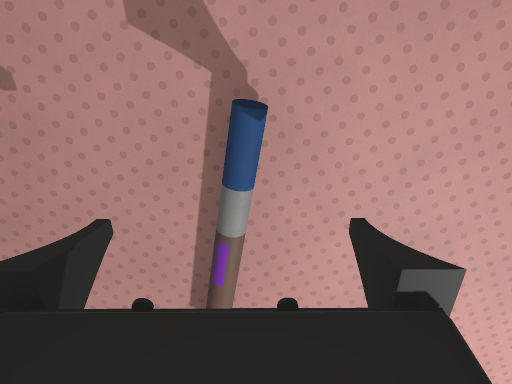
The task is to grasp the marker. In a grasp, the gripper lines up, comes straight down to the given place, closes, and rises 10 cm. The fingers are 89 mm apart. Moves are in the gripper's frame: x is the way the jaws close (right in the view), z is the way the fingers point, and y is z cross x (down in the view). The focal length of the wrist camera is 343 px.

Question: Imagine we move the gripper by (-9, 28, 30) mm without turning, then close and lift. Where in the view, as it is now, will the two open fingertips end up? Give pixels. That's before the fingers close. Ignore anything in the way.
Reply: (127, 239) and (309, 238)

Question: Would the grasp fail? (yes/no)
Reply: yes
